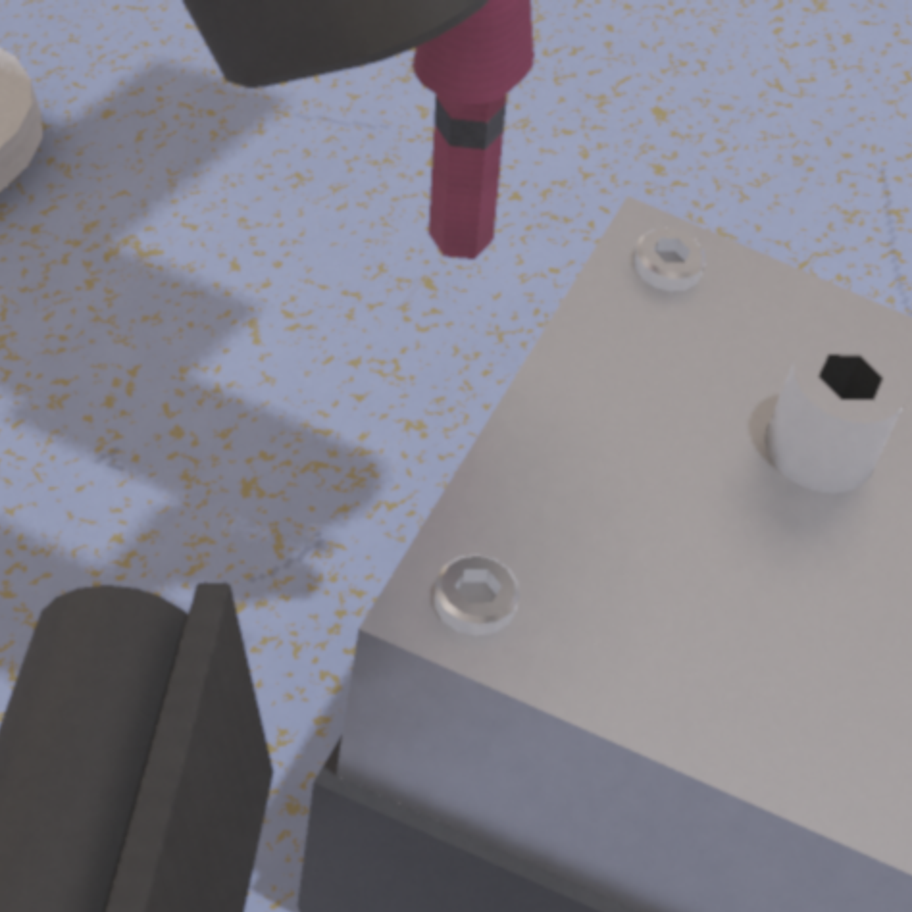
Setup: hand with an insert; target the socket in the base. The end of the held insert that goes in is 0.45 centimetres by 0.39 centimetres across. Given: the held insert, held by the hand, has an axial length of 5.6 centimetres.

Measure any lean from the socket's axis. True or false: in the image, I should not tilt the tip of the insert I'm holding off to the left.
False
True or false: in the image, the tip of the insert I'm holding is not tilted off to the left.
True
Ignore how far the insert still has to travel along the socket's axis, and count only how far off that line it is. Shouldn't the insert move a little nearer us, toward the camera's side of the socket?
Yes
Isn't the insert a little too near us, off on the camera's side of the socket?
No
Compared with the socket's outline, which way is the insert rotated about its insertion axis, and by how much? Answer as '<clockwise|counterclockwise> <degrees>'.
clockwise 8.8
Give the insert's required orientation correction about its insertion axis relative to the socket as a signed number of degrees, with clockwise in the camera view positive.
-8.8°
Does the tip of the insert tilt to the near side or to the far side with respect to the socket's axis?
far side
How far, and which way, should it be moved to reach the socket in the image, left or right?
28.3 mm right
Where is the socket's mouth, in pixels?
(850, 377)
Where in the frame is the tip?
(460, 238)
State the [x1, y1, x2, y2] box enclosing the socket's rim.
[819, 354, 882, 400]
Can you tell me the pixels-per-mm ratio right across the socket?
14.5
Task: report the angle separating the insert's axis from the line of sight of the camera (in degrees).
44.5 deg
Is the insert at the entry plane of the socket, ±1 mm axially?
yes
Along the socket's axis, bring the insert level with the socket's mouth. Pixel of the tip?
(460, 242)
